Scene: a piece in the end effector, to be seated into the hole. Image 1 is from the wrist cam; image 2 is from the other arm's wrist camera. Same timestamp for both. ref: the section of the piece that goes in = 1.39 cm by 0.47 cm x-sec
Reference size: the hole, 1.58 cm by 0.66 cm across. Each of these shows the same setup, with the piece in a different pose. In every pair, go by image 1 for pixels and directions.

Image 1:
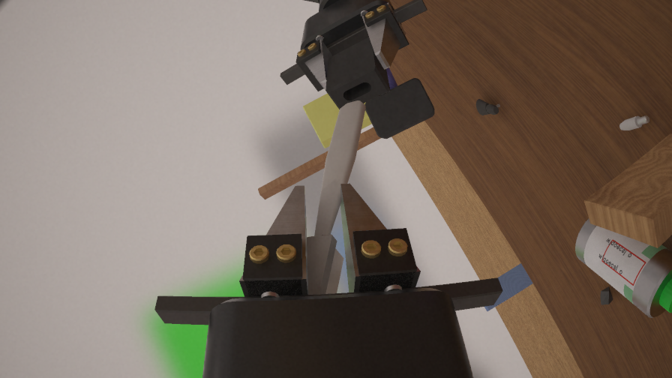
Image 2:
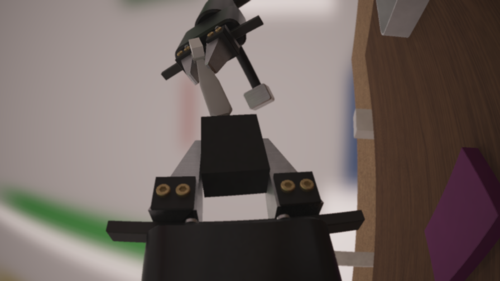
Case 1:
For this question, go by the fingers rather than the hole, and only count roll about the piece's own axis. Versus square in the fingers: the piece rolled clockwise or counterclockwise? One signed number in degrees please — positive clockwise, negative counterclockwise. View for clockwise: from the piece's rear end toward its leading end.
-27
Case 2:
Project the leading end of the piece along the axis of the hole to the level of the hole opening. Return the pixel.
(353, 93)

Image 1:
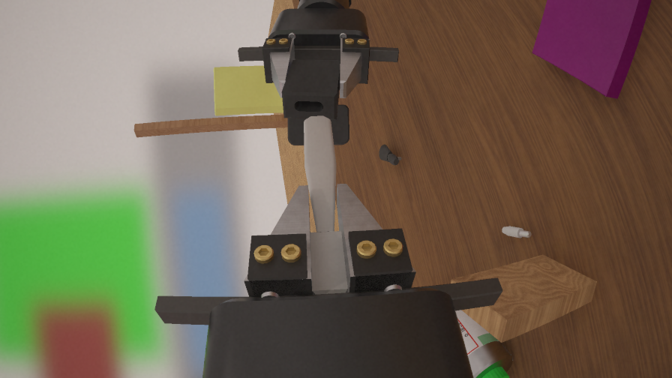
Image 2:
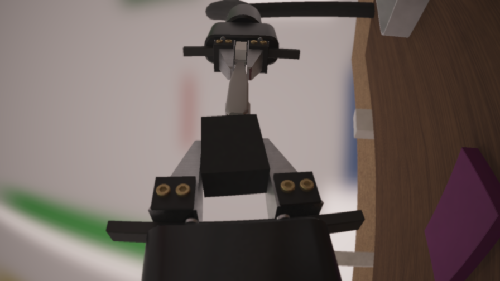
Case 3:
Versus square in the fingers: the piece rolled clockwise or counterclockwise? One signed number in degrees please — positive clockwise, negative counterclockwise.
0
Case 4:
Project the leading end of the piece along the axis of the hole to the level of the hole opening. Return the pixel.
(318, 107)

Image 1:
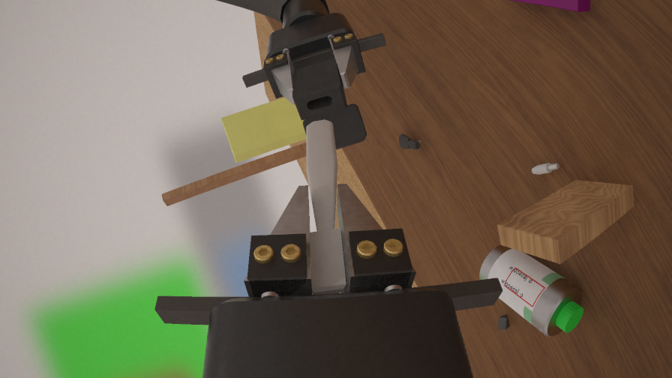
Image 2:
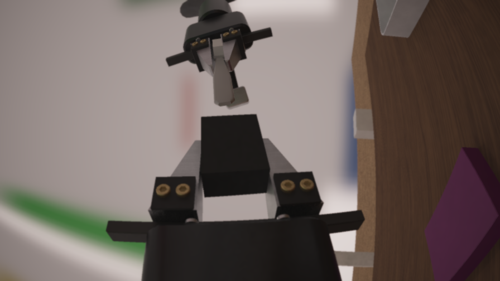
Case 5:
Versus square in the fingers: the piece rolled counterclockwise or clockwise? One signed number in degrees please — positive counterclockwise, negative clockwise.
9
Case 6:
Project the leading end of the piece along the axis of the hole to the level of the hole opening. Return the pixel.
(317, 96)

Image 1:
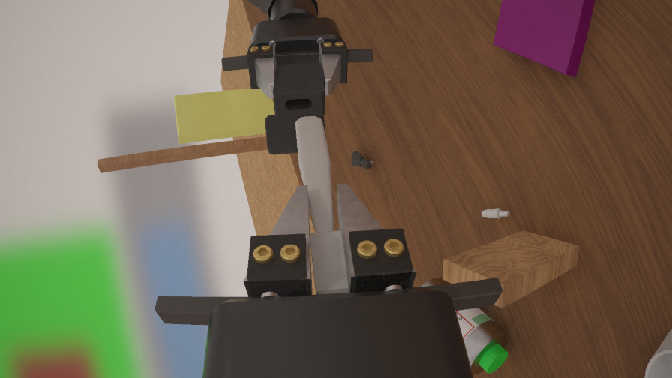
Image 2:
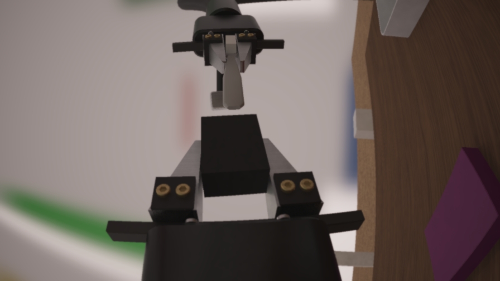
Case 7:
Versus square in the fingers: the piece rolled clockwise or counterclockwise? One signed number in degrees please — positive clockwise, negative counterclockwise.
0
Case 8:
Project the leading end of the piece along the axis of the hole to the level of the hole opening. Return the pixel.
(307, 97)
